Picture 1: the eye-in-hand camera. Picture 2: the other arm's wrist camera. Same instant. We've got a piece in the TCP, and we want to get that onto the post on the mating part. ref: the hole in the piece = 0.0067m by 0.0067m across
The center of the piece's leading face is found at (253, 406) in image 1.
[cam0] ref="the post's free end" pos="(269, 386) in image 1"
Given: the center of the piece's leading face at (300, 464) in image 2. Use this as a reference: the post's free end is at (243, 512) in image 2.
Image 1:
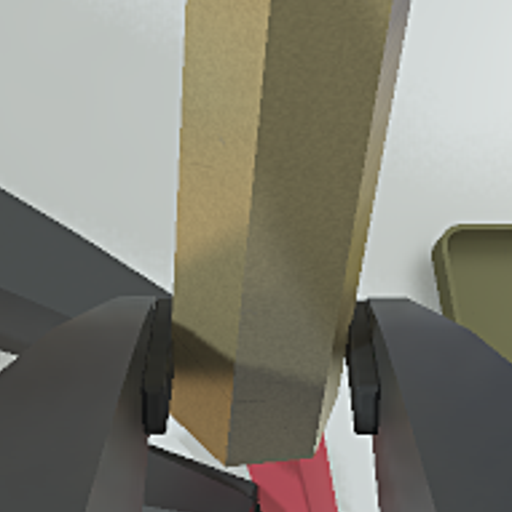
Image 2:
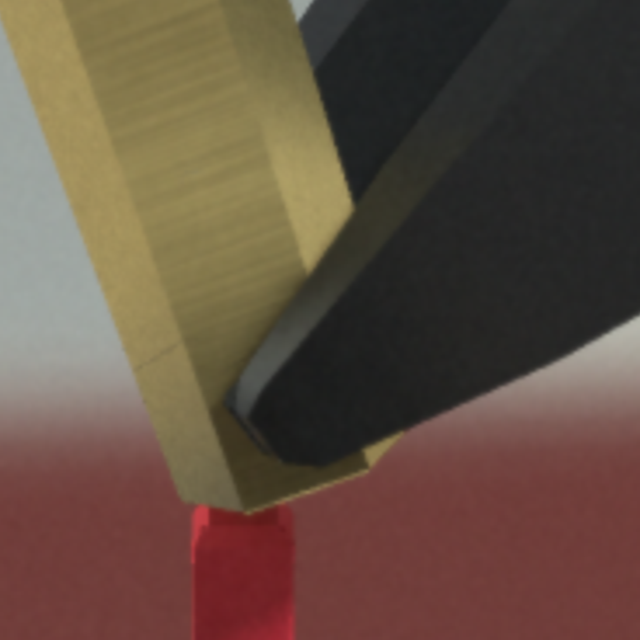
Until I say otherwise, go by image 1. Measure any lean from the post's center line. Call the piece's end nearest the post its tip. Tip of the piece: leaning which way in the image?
Left
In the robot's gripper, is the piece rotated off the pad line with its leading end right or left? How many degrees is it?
Left, 4°
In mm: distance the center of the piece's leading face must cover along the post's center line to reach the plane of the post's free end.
3.1 mm
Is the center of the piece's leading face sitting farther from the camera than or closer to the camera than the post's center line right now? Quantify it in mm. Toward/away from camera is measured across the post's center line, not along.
Closer, 3.0 mm
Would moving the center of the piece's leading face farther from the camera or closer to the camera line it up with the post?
Farther
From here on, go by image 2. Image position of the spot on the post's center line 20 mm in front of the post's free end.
(243, 181)
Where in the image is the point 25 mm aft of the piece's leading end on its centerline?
(158, 49)
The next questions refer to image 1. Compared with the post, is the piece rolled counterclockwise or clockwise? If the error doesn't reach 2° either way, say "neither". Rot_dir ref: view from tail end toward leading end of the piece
Counterclockwise
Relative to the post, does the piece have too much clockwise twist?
No.
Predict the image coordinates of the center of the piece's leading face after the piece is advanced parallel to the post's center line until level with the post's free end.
(257, 420)
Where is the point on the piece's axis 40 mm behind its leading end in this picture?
(299, 15)
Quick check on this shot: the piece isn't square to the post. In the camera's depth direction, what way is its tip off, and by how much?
Toward the camera, 13°
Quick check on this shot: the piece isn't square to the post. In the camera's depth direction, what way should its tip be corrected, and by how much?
Away from the camera, 13°
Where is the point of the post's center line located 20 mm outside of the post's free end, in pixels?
(241, 277)
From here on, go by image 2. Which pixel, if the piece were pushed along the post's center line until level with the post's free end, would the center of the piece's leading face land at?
(299, 511)
